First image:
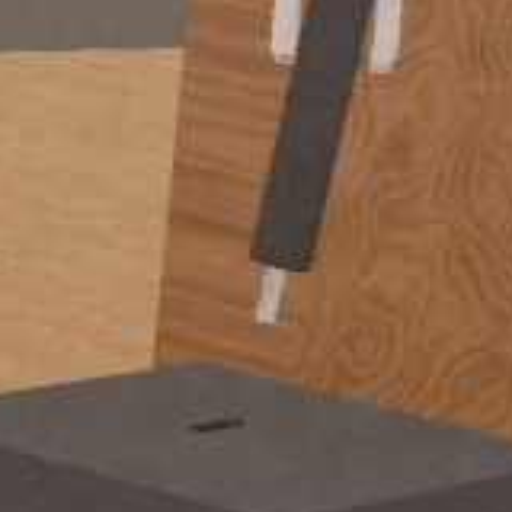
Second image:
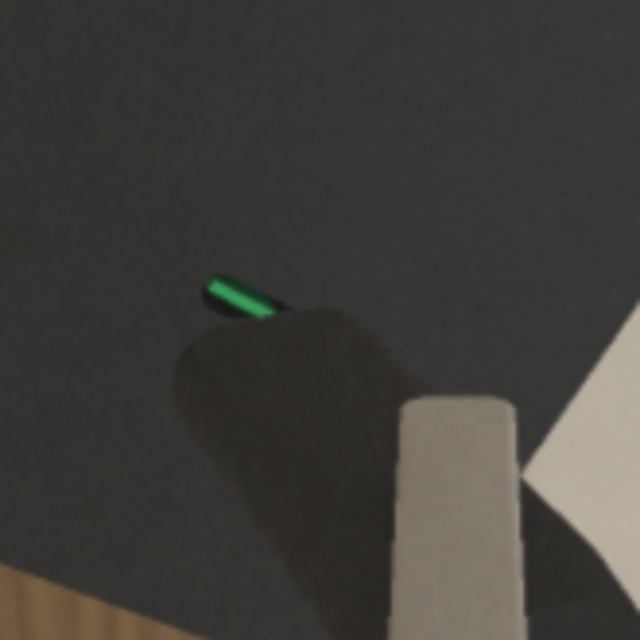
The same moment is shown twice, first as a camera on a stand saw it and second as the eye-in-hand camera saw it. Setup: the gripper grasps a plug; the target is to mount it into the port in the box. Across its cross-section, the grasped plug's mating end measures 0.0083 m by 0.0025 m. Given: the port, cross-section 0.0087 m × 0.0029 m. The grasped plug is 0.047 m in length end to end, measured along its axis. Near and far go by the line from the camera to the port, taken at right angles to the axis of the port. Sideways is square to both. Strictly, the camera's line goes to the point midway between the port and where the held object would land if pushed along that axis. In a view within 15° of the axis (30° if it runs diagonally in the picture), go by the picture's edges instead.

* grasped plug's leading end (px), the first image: (265, 321)
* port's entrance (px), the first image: (216, 426)
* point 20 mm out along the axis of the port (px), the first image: (233, 258)
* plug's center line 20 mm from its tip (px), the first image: (304, 157)
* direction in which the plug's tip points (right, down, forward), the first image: [-0.22, 0.97, -0.03]
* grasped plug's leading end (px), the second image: (242, 336)
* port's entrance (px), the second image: (252, 309)
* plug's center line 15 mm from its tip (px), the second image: (312, 418)
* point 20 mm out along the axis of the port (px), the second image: (369, 435)
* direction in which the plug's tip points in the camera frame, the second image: [-0.36, -0.44, 0.82]
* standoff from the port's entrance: 11.9 mm
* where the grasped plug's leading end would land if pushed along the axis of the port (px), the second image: (178, 264)
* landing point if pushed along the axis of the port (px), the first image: (255, 419)
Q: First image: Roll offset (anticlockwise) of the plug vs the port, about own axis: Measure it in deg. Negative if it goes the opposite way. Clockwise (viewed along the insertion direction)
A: 39
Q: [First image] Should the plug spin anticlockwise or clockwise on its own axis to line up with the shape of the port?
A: clockwise
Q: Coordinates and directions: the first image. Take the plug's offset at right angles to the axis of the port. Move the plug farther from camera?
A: No
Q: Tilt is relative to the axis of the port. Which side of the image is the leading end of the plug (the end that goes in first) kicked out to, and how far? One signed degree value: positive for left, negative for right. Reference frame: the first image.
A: 7°
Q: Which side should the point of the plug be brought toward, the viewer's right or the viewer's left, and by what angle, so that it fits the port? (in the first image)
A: The viewer's right, 7°
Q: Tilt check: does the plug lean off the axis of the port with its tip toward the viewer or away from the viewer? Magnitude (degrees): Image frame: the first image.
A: 5 degrees toward
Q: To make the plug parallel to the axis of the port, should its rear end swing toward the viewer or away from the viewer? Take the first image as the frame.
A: toward
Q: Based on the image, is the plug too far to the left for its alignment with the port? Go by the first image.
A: No
